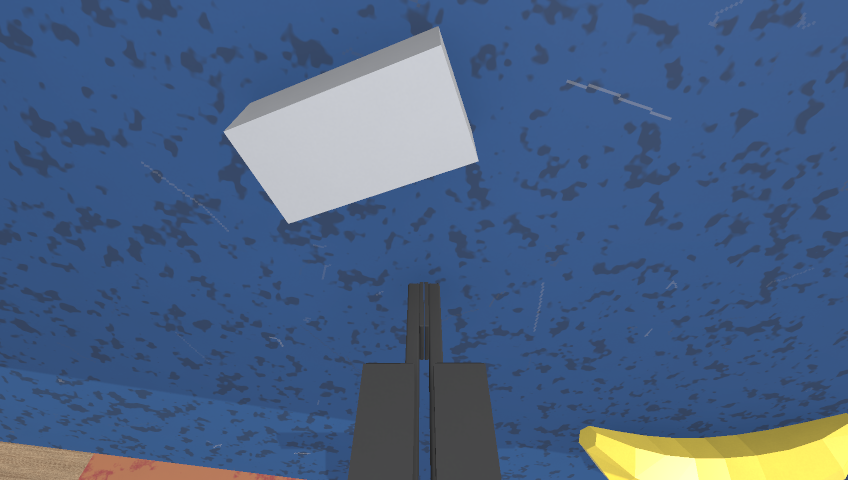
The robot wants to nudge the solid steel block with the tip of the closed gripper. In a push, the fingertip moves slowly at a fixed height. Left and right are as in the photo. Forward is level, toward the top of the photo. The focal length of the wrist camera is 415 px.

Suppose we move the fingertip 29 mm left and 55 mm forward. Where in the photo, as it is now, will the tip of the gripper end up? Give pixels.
(322, 162)

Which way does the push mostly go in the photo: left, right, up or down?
up

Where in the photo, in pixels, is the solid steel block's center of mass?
(358, 130)

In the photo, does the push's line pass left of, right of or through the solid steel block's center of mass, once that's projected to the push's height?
Left of it

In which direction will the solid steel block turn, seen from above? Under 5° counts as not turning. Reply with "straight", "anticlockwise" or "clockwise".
clockwise

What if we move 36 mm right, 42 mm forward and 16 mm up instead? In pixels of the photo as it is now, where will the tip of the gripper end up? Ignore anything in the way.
(558, 232)

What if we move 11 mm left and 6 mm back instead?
(395, 311)
